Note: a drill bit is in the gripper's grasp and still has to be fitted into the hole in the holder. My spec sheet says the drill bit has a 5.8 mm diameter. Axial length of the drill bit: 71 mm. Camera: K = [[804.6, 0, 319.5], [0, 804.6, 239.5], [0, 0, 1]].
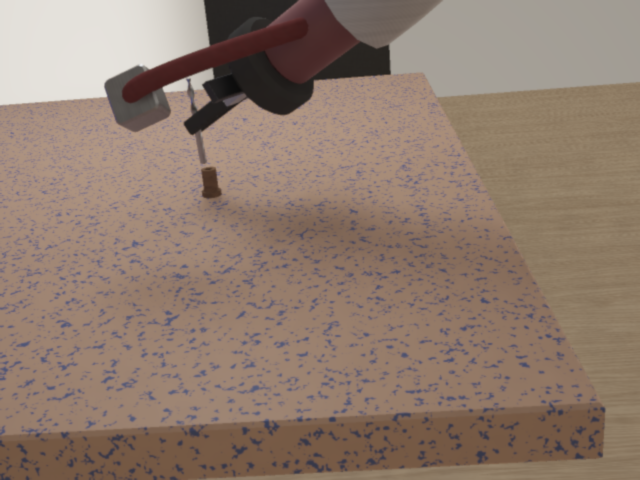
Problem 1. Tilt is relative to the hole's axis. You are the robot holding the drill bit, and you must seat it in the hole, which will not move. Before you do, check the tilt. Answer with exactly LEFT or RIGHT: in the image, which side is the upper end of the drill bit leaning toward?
LEFT
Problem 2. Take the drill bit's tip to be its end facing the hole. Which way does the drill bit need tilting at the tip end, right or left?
Left
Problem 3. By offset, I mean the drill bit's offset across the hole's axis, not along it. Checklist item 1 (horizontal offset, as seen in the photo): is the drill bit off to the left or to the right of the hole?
Left
